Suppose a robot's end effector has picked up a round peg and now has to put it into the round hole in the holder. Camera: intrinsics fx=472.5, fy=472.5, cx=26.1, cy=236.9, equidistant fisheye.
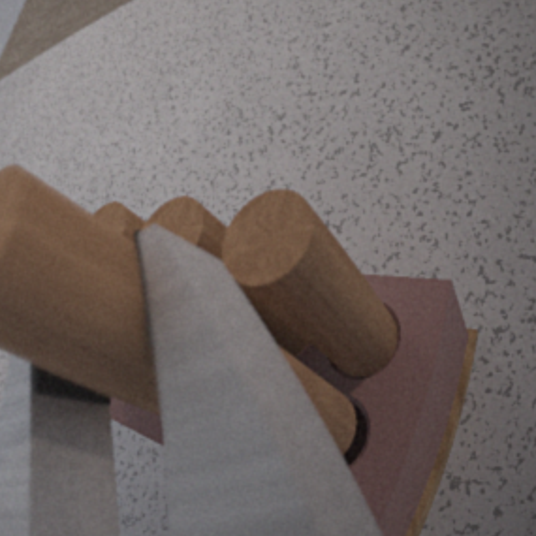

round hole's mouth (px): (330, 434)
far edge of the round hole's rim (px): (302, 419)
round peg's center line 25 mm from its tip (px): (279, 407)
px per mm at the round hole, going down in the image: 3.7
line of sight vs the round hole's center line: 23 deg
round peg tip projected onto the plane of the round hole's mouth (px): (330, 434)
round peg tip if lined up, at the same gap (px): (318, 428)
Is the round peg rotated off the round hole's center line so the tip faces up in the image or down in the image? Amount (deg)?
0 deg
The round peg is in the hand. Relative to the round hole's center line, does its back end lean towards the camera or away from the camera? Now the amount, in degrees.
0 deg
